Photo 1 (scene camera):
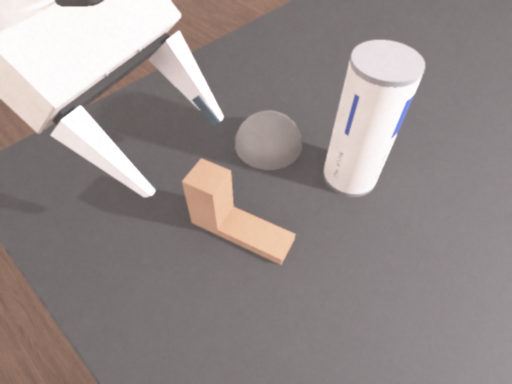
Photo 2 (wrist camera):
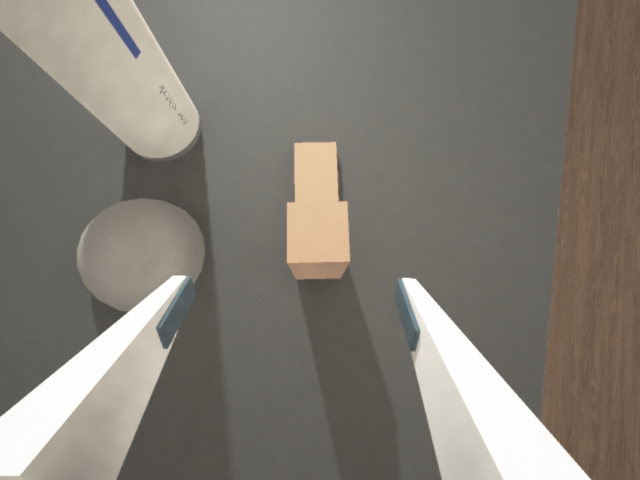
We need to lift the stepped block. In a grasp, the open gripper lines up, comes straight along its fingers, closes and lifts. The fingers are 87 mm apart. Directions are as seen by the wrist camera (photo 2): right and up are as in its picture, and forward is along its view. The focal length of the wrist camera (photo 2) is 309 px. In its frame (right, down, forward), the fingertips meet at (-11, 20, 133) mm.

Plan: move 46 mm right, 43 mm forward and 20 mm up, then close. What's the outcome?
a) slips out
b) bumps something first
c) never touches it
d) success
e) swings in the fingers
b
